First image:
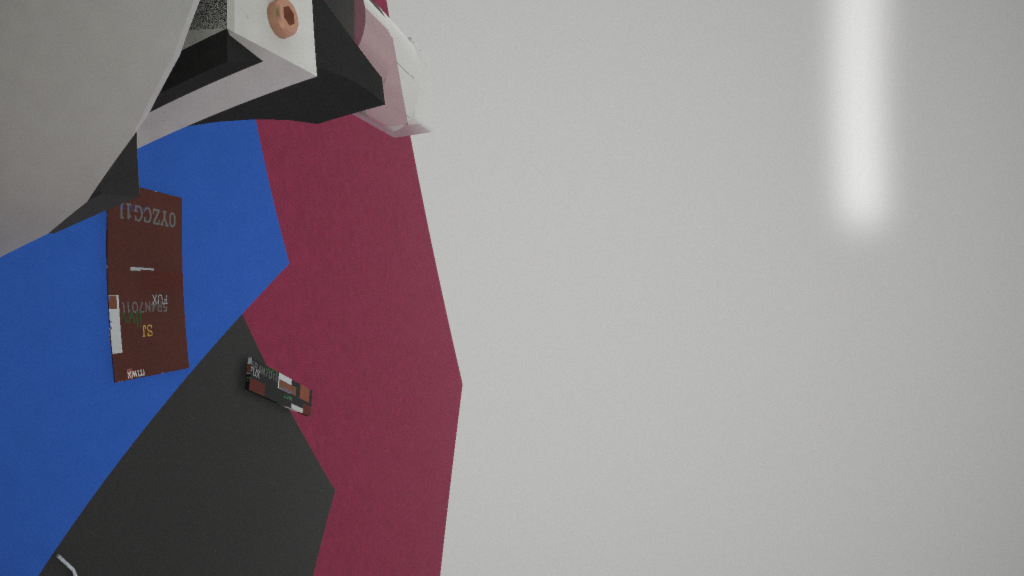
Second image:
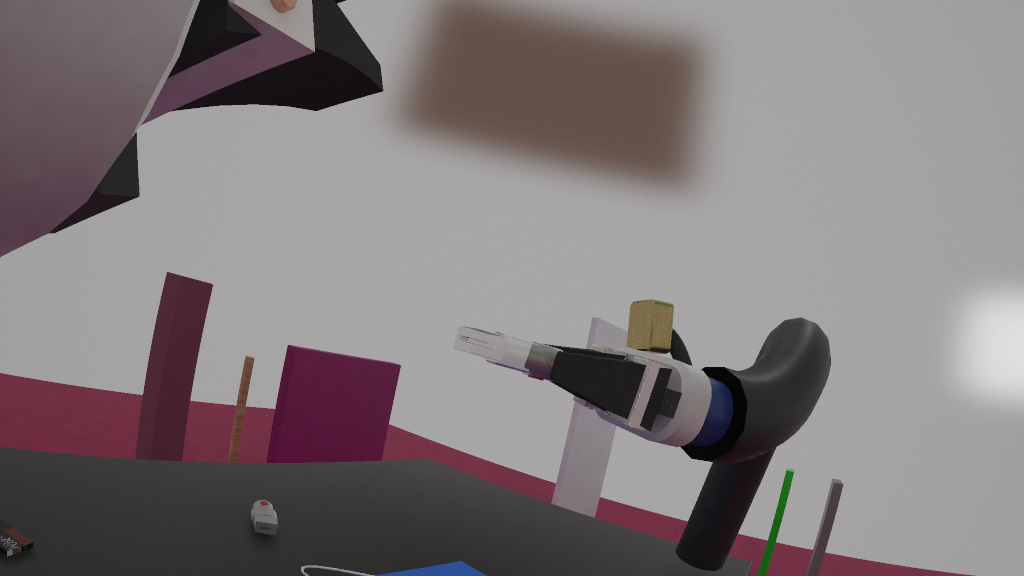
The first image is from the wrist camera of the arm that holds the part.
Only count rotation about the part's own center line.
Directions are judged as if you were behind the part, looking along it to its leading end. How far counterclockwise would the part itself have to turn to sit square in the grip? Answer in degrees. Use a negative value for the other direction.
+4
